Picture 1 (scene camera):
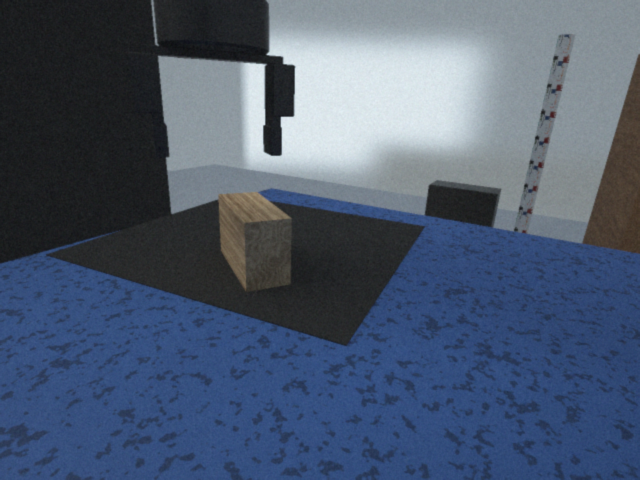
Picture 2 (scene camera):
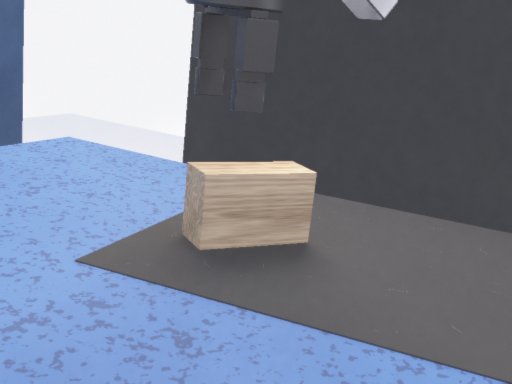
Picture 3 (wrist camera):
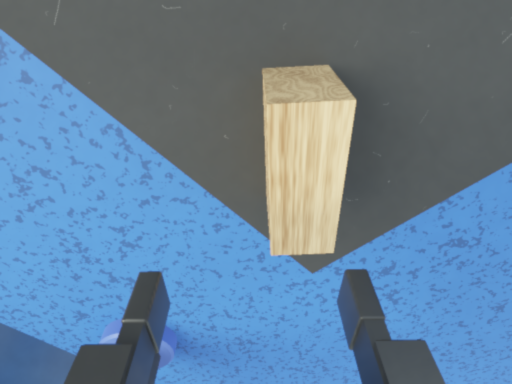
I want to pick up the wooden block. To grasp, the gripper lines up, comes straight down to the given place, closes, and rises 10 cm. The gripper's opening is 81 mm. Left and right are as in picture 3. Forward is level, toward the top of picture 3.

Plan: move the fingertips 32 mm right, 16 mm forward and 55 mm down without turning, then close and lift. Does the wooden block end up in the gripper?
Yes

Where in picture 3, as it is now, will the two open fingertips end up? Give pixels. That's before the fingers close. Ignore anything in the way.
(238, 190) and (377, 189)

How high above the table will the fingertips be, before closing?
60 mm
